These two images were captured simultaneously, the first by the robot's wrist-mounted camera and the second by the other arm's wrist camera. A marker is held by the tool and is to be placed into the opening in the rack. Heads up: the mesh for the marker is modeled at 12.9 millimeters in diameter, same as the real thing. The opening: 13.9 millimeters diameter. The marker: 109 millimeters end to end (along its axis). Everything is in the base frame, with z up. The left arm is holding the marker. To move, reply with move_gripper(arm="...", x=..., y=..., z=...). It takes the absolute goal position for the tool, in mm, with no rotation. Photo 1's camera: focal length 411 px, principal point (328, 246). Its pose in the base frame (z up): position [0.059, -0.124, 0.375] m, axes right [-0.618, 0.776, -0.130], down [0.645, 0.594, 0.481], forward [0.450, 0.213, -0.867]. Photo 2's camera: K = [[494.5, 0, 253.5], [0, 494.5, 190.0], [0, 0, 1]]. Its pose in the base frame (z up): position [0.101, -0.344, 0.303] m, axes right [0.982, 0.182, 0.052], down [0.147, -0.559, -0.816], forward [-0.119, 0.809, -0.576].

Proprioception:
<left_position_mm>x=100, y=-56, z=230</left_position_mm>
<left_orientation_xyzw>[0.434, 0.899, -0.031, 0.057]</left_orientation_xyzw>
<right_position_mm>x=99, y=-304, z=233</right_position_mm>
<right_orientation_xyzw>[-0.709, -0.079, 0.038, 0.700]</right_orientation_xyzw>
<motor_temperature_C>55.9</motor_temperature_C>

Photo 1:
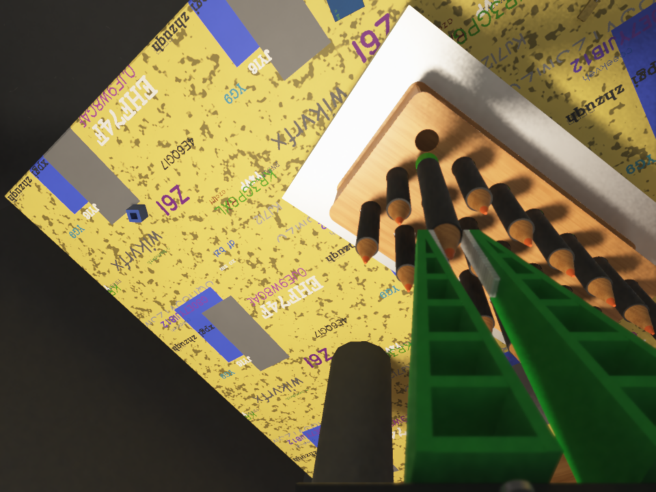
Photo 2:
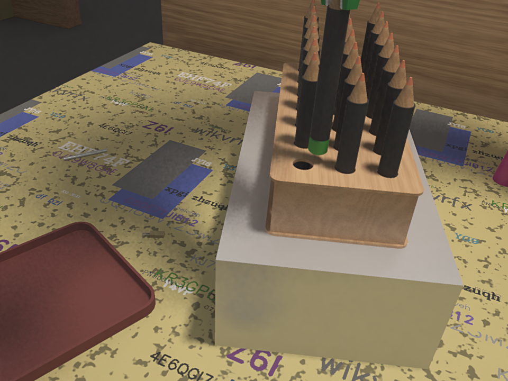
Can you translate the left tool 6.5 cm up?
move_gripper(arm="left", x=100, y=-56, z=295)
